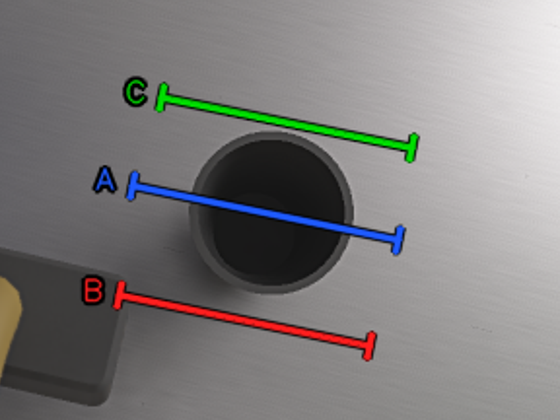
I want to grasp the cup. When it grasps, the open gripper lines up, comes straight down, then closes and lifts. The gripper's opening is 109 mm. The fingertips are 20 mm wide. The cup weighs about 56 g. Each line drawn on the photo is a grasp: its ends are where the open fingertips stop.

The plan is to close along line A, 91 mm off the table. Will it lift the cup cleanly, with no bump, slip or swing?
Yes.
